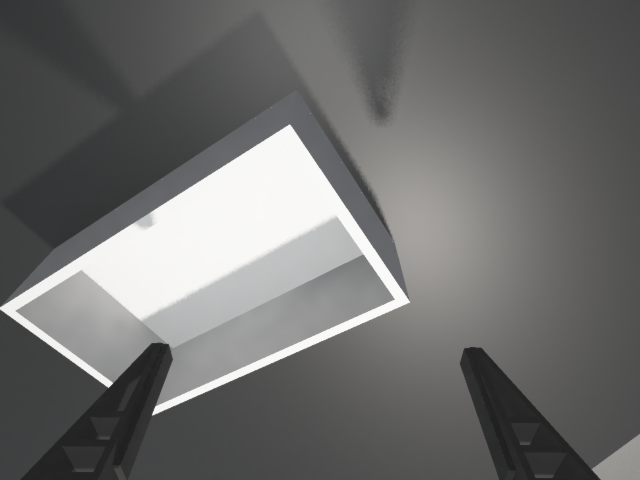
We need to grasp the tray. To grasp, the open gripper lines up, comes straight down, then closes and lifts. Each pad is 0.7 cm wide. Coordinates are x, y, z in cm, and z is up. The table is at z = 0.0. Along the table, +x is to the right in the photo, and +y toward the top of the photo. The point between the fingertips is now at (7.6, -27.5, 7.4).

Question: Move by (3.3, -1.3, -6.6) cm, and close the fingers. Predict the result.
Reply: It's held firmly, and lifts cleanly.

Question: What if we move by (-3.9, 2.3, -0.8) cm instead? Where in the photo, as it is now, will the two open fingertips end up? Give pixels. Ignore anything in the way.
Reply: (18, 266) and (323, 271)

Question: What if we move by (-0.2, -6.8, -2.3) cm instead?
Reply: (214, 421) and (411, 424)
